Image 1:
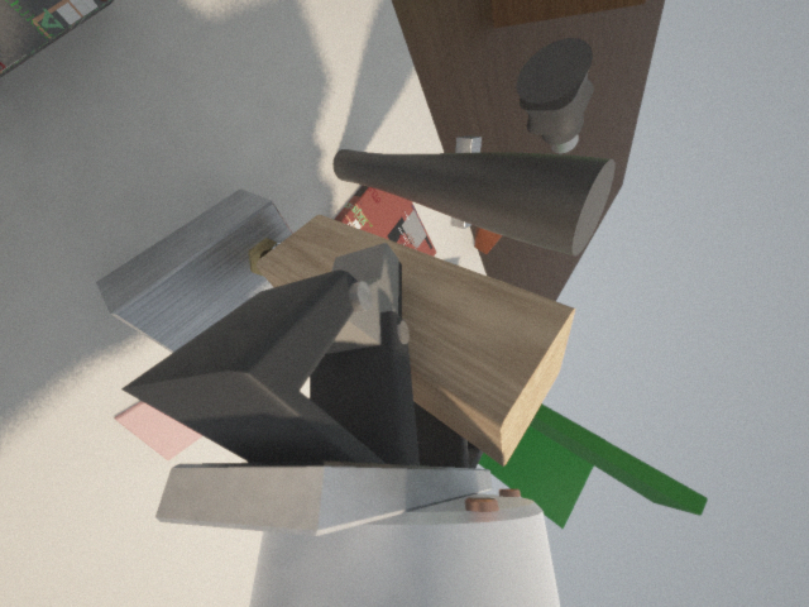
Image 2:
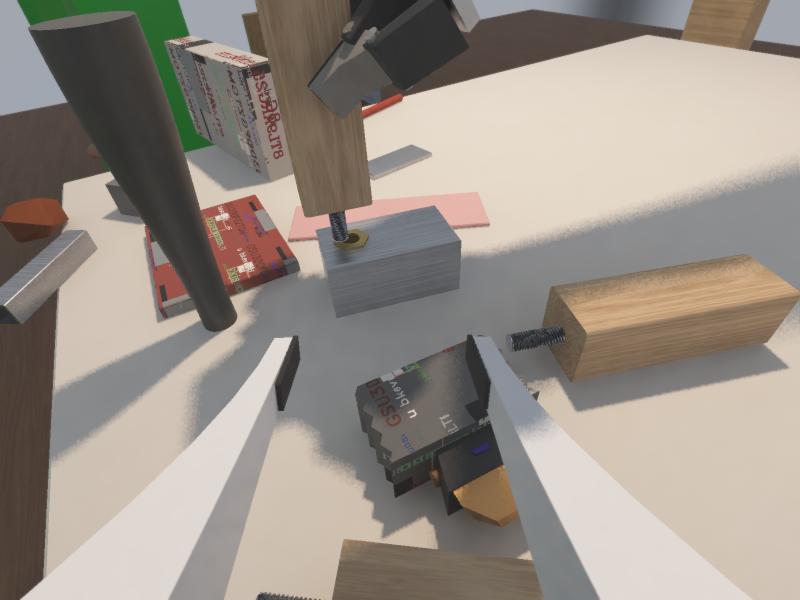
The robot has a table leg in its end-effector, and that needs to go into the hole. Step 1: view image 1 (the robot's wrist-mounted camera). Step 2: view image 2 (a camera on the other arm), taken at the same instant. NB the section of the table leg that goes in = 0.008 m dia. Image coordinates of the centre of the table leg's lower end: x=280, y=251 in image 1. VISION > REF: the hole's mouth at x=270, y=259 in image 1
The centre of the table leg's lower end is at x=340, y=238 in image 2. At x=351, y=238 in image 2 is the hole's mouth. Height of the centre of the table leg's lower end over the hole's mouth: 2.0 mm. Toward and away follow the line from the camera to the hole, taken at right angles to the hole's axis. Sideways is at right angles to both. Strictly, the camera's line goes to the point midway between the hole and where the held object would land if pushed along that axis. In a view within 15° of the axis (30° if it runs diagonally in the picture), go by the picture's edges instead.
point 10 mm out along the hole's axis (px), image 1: x=281, y=266
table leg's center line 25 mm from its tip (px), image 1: x=312, y=269
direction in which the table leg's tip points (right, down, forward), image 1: [-0.73, -0.37, 0.57]
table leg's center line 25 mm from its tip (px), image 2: x=332, y=191
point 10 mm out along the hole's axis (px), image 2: x=348, y=220
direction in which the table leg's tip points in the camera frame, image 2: [0.07, 0.75, 0.66]
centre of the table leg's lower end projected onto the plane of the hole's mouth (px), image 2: x=341, y=241
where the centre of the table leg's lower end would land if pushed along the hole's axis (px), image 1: x=277, y=250
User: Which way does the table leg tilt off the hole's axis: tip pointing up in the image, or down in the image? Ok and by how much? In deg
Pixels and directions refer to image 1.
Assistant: 0°
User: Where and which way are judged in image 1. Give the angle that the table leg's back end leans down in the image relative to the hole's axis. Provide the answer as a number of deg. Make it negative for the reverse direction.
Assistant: 0
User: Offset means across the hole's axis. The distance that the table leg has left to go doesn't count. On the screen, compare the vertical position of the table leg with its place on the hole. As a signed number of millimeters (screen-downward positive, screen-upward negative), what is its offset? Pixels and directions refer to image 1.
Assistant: -5.1 mm
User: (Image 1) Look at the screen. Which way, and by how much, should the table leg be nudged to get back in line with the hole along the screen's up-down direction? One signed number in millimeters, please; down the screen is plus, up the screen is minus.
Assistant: +5.1 mm
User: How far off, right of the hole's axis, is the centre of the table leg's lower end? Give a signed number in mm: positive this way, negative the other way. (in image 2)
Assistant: -4.9
